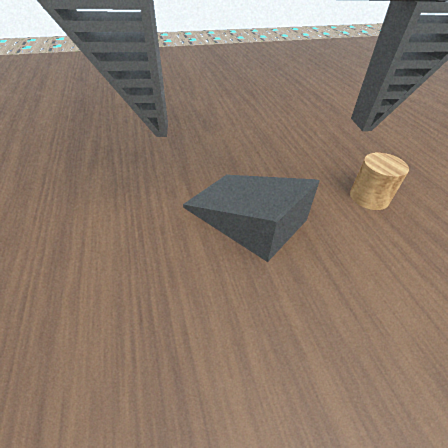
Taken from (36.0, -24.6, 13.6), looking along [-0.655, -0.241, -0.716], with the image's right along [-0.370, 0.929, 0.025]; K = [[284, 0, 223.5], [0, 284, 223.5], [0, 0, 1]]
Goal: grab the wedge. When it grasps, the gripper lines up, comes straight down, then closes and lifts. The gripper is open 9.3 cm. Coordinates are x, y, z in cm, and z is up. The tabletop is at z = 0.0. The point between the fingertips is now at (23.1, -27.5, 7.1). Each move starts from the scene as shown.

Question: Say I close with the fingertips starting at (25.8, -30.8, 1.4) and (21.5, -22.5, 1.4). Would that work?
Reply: No.

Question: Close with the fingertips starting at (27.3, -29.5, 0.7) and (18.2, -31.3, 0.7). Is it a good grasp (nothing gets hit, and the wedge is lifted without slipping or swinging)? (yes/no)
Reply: no
